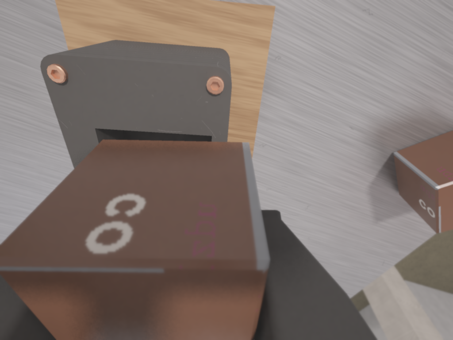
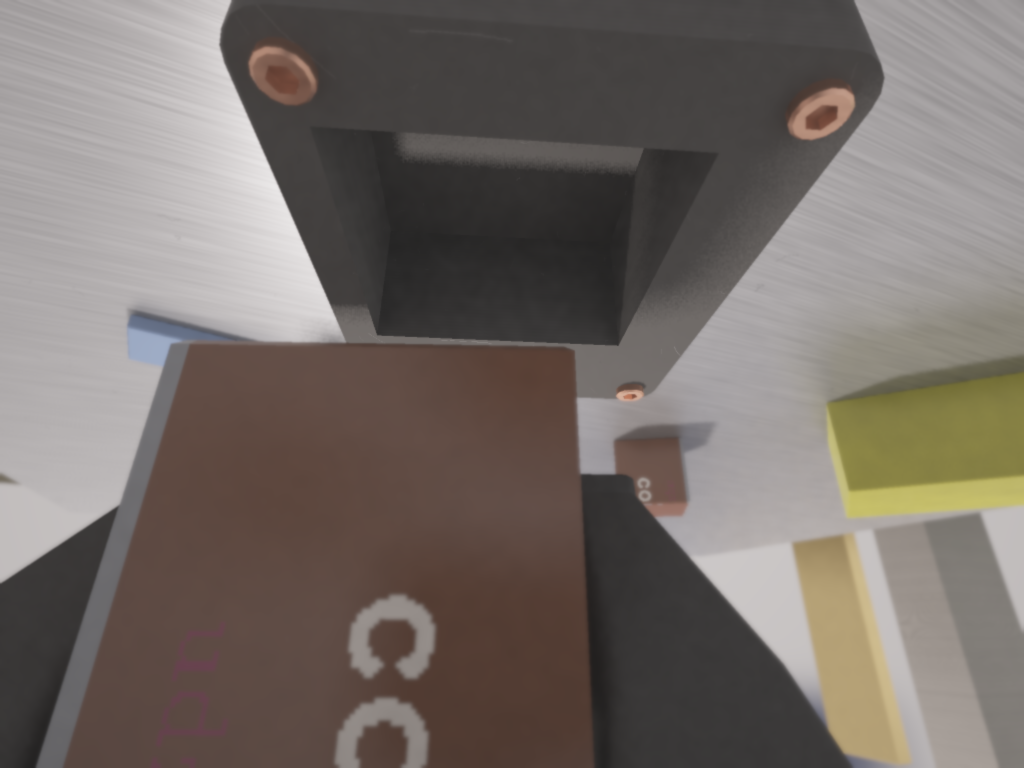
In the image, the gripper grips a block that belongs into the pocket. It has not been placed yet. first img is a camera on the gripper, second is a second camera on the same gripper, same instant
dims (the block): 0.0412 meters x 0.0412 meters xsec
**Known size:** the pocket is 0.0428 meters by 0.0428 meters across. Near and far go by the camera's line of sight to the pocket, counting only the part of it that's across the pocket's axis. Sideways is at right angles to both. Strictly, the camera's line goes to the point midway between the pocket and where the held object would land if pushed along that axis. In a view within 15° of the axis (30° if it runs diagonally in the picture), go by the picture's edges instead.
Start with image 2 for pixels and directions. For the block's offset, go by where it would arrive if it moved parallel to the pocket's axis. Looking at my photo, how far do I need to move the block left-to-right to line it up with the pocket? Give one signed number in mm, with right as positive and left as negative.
+13 mm
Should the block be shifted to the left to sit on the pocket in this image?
No
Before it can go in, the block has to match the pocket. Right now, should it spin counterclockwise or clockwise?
clockwise
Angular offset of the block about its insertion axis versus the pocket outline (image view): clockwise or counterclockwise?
counterclockwise
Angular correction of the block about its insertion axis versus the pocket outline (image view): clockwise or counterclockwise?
clockwise
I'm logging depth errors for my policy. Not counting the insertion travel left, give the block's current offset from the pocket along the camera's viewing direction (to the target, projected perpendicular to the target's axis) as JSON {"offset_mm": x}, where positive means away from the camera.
{"offset_mm": 9}
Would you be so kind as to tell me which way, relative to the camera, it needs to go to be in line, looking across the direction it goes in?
Toward the camera
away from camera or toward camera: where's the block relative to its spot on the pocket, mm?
away from camera, 9 mm
